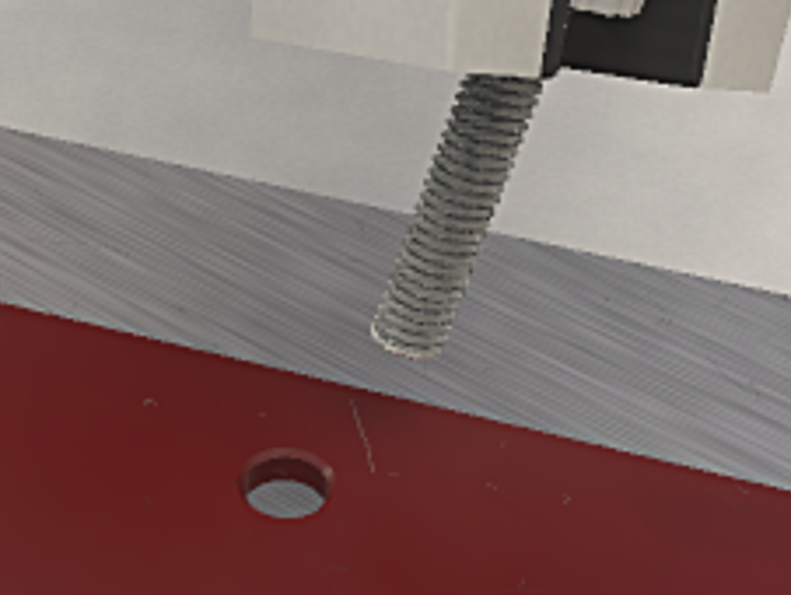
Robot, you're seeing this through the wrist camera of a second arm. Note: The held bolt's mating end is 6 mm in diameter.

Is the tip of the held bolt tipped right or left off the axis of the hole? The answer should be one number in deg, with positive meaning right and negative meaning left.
-14
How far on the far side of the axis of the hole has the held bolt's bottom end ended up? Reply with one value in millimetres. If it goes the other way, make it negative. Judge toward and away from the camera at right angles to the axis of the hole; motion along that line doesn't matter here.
5.4
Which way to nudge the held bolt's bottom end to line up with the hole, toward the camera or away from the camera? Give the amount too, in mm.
5.4 mm toward
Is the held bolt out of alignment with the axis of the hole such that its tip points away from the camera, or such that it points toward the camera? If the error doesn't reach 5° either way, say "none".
toward
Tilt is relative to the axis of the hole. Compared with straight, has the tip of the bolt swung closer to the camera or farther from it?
closer
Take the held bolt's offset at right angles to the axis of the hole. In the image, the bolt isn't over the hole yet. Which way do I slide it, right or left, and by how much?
Left, 8.5 mm
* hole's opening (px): (286, 482)
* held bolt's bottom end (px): (405, 342)
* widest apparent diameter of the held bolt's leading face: 73 px
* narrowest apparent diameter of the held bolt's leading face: 28 px
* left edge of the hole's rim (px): (243, 478)
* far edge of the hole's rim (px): (289, 452)
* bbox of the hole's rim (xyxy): [243, 452, 329, 512]
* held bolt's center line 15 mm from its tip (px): (470, 167)
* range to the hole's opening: 13.9 cm
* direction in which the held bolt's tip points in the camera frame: [-0.28, 0.82, 0.49]
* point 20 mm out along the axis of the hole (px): (297, 289)
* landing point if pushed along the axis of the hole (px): (393, 446)
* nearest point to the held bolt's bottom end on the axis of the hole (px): (292, 378)
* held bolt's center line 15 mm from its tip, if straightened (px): (423, 184)
